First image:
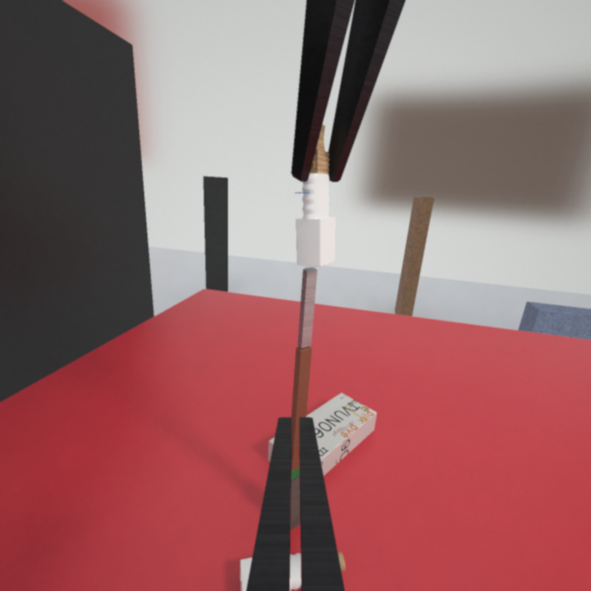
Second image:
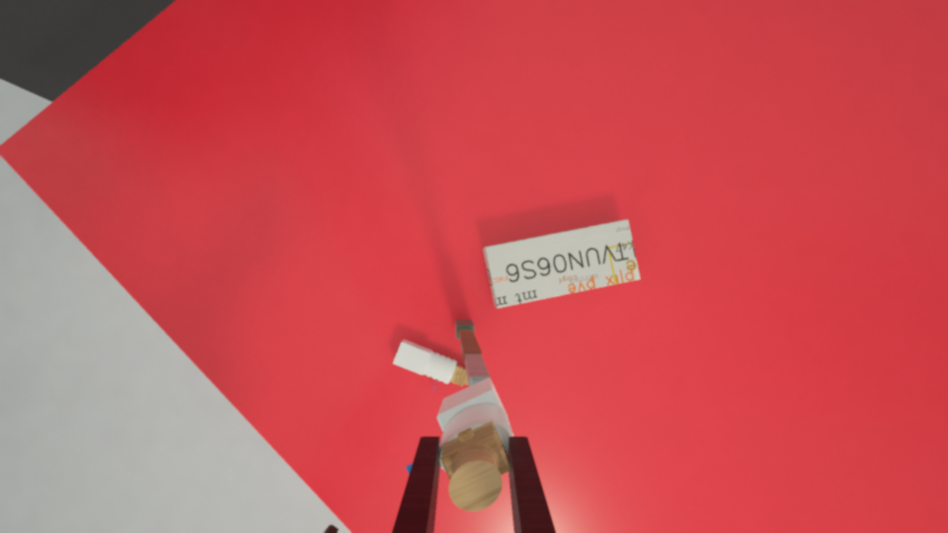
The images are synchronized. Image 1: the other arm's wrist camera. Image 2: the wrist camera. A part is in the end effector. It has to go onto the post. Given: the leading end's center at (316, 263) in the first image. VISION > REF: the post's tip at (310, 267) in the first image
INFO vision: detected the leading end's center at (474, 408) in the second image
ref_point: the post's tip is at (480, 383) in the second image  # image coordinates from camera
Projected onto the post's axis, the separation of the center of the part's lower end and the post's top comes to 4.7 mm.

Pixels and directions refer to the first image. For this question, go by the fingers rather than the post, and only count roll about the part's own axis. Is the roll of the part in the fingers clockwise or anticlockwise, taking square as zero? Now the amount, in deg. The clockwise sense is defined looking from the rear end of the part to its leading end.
anticlockwise, 25 degrees
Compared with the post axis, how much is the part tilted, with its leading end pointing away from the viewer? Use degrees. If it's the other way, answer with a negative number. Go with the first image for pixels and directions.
-1
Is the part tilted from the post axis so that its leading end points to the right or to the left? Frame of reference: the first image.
right
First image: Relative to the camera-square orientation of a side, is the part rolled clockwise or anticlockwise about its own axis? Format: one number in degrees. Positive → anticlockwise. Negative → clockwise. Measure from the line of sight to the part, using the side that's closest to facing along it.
-27
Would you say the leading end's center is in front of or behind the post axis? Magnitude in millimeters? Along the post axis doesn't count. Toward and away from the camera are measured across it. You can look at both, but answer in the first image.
in front, 7 mm
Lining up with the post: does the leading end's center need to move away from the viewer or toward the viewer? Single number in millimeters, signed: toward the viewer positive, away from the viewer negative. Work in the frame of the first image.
-7
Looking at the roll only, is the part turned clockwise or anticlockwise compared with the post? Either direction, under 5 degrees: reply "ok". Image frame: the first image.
anticlockwise
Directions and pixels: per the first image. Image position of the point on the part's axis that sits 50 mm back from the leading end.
(315, 168)
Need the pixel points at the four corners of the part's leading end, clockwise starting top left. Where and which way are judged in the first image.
(296, 264), (311, 259), (335, 261), (321, 267)
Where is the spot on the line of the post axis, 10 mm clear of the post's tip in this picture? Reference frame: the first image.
(311, 251)
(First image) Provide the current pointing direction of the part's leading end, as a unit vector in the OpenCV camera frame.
[0.02, 0.96, 0.29]
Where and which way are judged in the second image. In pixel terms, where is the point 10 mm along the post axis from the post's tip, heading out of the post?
(482, 390)
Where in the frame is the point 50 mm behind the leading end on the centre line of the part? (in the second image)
(475, 453)
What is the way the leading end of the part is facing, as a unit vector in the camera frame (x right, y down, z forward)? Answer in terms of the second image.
[0.00, 0.10, 1.00]
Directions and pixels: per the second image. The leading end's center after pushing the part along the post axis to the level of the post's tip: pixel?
(474, 404)
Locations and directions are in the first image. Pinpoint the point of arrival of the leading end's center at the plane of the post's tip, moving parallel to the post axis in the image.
(315, 271)
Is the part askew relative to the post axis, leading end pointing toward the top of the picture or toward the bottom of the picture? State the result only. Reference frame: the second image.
down
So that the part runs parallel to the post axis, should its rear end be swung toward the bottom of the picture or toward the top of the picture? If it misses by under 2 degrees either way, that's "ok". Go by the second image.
down
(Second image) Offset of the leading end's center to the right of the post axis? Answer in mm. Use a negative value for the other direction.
-2
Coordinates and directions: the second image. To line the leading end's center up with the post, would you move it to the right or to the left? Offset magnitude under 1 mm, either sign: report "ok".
right
